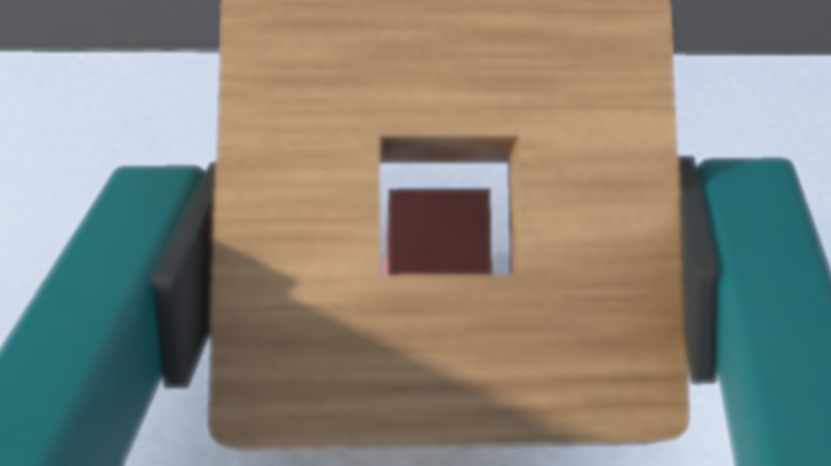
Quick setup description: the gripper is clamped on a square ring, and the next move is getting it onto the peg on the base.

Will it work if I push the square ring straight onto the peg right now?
Yes. It's lined up and straight, so slide it straight on.

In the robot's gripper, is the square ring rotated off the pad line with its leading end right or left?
Left

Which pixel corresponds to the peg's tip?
[440, 239]

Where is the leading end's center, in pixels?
[444, 227]

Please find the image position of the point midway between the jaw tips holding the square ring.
[453, 207]

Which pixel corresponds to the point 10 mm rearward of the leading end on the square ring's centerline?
[449, 207]

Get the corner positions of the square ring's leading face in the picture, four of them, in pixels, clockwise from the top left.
[233, 20], [647, 22], [666, 444], [219, 452]

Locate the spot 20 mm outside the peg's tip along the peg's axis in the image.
[449, 201]

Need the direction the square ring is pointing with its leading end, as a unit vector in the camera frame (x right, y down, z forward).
[-0.08, 0.27, 0.96]

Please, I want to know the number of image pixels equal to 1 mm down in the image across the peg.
10.6

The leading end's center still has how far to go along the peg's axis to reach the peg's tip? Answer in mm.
Hard to tell when looking along the axis: probably 0 to 15 mm. A look from the side would settle it.

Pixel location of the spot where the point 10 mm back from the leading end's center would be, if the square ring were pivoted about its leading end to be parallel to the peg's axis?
[449, 207]

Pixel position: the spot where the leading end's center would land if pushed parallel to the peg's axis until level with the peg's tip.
[440, 240]
